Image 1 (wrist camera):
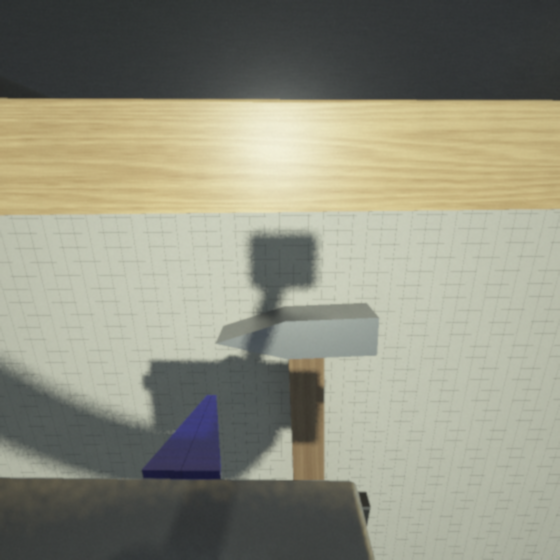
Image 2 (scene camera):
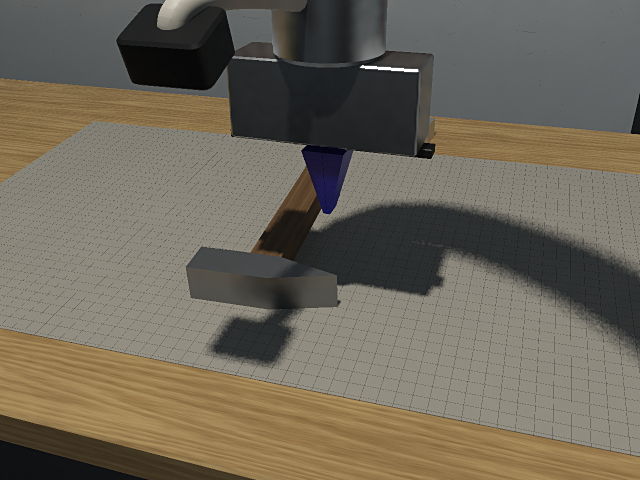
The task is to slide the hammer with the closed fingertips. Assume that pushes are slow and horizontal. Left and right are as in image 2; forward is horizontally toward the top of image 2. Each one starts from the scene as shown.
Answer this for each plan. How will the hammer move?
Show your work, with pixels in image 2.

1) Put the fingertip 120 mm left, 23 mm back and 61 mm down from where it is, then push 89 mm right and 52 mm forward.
Center of mass: [255, 273]
Path: [159, 308] to [290, 262]
Looking along the push, its line passes 2 mm left of the center of mass.
The fingertip meets that side 45° from head-on, so it slides along it, and the force ends up left of the center of mass.
That turns it clockwise.
Answer: It slides, and turns clockwise by about 25° (seen from above).

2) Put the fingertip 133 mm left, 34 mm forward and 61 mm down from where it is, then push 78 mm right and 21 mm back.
Center of mass: [255, 273]
Path: [157, 262] to [257, 276]
The line of the push goes through the center of mass.
That leaves almost no lever to turn it.
Answer: It slides along with almost no turn.

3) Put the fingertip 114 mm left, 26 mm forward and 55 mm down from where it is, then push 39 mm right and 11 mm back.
Center of mass: [255, 273]
Path: [179, 261] to [229, 267]
Looking along the push, its line passes 2 mm right of the center of mass.
That leaves almost no lever to turn it.
Answer: It slides along with almost no turn.

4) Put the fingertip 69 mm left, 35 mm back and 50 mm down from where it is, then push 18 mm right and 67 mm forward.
Center of mass: [255, 273]
Path: [229, 304] to [263, 249]
The line of the push goes through the center of mass.
That leaves almost no lever to turn it.
Answer: It slides along with almost no turn.

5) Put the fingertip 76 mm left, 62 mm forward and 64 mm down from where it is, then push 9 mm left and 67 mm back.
Center of mass: [255, 273]
Path: [235, 243] to [213, 293]
Looking along the push, its line passes 27 mm right of the center of mass.
Pushing on the right turns it counterclockwise.
Answer: It slides, and turns counterclockwise by about 35° (seen from above).

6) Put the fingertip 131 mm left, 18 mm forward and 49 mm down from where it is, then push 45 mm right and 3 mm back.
Center of mass: [255, 273]
Path: [152, 261] to [213, 262]
Looking along the push, its line passes 1 mm left of the center of mass.
That leaves almost no lever to turn it.
Answer: It slides along with almost no turn.
